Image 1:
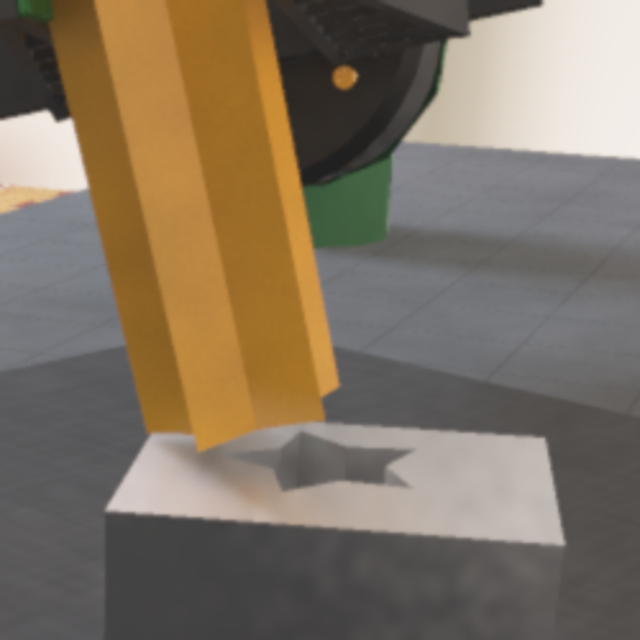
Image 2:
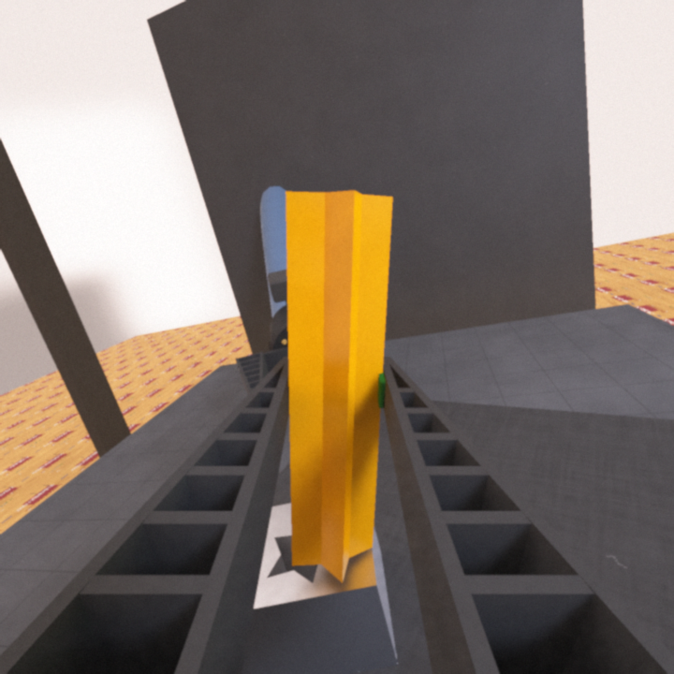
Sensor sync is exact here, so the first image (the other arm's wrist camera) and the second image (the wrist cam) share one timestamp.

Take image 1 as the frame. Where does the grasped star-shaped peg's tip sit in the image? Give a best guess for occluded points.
(248, 417)
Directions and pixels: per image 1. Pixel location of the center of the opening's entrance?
(325, 461)
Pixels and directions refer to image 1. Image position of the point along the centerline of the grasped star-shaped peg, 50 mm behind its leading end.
(177, 87)
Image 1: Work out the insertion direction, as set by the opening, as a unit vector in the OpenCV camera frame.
[-0.02, 0.91, 0.41]
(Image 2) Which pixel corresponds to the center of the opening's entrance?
(302, 550)
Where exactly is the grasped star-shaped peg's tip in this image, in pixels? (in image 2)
(330, 545)
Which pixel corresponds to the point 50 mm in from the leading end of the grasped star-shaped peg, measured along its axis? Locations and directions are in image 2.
(332, 431)
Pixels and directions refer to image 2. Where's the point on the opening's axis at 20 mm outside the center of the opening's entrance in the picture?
(289, 510)
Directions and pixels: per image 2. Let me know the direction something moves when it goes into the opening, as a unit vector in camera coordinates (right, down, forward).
[0.23, 0.94, 0.27]
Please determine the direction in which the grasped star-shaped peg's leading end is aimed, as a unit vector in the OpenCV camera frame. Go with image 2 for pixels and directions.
[-0.02, 0.96, 0.27]
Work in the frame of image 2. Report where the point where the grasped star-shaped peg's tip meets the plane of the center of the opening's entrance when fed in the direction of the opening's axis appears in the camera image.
(332, 554)
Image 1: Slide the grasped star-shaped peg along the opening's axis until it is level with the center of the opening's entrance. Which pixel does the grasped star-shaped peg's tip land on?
(246, 446)
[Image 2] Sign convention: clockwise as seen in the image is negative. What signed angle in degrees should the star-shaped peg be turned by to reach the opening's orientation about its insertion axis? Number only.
2
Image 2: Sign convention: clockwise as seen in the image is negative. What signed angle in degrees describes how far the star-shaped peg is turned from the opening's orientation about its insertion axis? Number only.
-2
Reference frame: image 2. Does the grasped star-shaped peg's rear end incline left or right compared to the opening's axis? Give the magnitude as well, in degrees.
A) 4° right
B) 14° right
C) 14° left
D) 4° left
B
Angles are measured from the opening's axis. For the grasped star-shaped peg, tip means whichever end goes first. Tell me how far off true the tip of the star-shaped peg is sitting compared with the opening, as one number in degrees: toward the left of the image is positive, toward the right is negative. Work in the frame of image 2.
14°
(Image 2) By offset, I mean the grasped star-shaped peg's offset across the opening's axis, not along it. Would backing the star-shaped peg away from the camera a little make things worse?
No
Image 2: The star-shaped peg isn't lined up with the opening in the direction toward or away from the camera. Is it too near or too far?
Too near
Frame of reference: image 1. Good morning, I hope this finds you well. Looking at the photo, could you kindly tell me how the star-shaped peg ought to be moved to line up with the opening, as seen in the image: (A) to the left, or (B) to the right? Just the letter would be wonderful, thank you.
B
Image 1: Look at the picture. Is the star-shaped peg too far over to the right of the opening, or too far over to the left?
left
